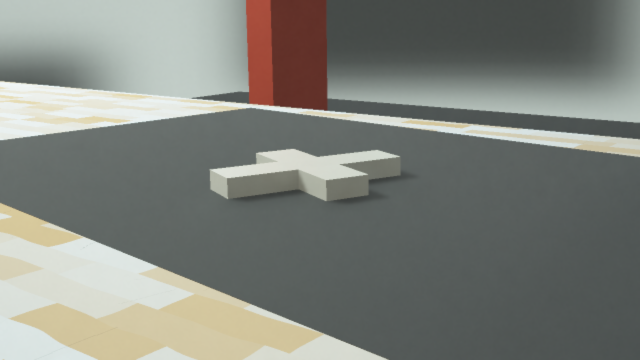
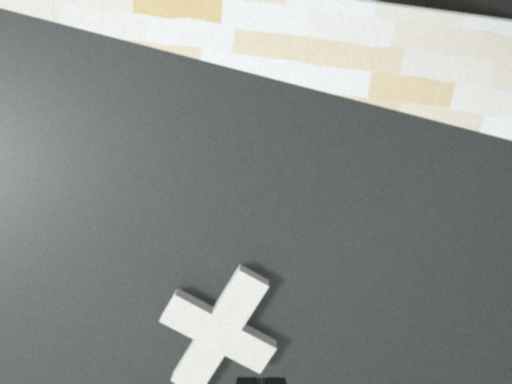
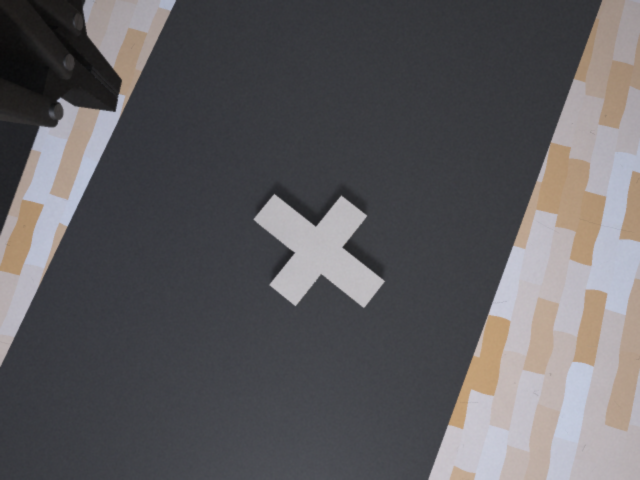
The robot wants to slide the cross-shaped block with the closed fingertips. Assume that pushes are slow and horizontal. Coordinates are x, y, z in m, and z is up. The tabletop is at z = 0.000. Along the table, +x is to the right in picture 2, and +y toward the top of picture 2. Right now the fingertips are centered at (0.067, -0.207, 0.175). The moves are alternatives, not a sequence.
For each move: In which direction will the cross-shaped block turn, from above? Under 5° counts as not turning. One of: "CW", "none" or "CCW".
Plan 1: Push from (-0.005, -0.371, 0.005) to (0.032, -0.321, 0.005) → CCW
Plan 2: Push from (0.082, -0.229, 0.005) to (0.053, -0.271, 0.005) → none
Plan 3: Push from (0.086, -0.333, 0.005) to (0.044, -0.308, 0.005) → CW
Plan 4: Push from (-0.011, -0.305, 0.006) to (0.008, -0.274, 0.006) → CW
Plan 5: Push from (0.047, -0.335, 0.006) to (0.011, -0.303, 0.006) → CW
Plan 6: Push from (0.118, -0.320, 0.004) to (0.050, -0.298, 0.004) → none
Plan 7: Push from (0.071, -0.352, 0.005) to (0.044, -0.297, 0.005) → CCW
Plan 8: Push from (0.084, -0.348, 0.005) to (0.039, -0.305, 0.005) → none
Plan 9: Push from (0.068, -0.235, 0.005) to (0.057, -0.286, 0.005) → CW
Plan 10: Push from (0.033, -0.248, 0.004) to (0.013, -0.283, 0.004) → CCW
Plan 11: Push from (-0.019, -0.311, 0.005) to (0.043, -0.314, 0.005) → CCW
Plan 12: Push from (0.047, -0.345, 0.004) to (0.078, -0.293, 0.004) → CCW
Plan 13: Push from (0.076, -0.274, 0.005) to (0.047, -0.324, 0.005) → CW
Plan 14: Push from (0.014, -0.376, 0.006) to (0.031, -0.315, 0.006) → none
